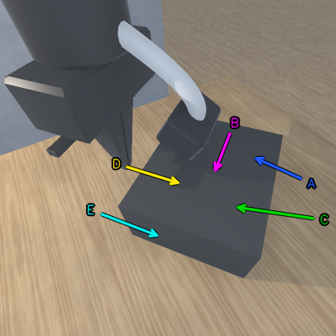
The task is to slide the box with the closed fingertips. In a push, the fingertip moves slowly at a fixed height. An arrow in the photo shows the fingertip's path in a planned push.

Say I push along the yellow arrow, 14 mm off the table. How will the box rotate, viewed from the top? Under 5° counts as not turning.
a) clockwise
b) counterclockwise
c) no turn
c
